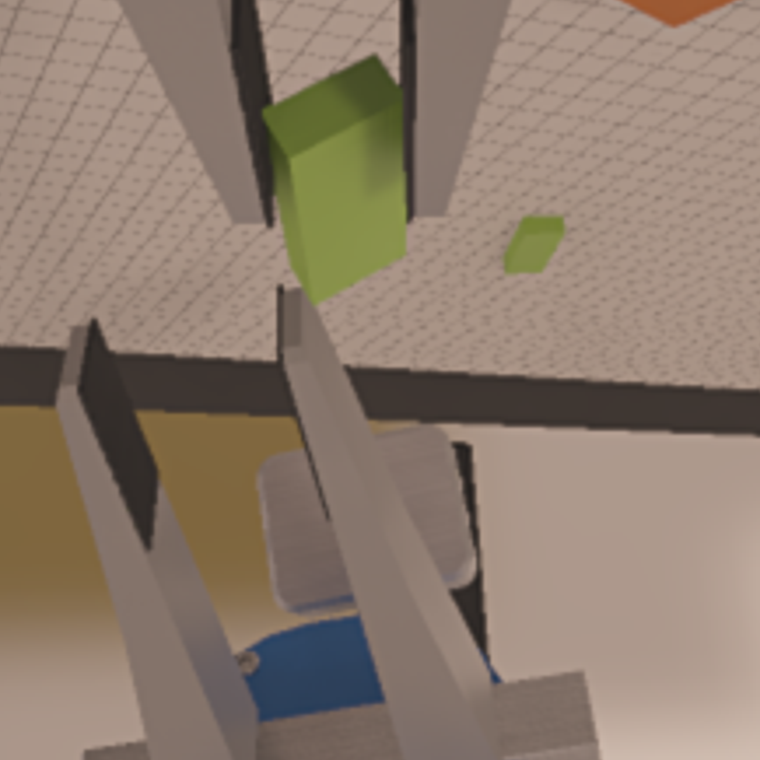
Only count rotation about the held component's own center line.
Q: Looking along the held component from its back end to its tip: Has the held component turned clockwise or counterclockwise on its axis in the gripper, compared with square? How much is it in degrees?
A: 28 degrees counterclockwise
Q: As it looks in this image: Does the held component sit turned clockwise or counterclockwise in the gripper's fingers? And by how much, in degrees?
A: 28 degrees counterclockwise
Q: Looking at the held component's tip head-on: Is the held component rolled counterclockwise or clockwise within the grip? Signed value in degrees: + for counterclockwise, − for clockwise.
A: -28
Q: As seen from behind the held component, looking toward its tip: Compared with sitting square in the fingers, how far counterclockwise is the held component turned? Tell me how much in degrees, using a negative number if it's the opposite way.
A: 28
